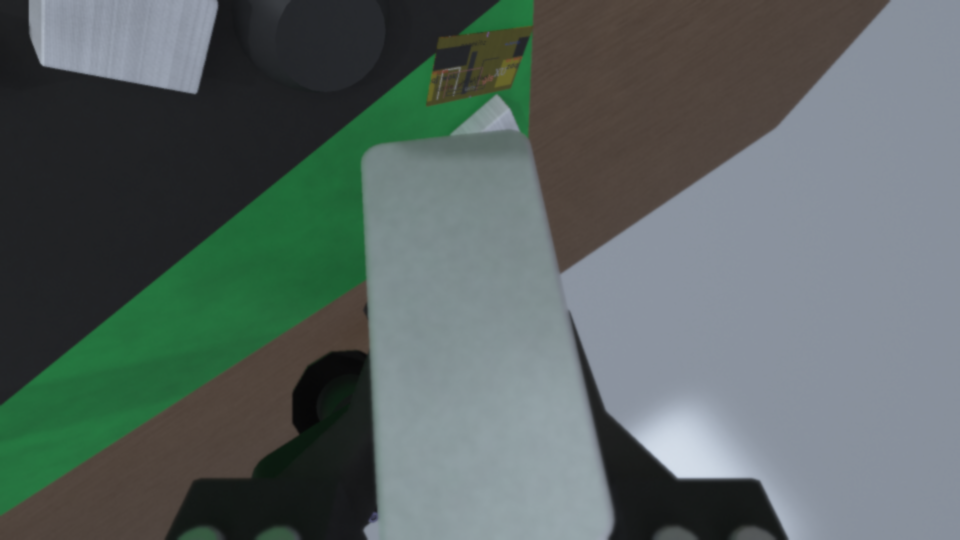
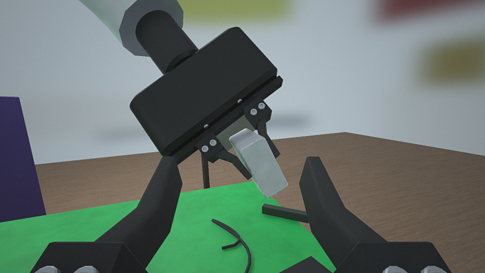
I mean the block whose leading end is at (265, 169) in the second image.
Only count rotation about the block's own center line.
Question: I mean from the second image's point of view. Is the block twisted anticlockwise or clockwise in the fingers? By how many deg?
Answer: 7.9 degrees clockwise
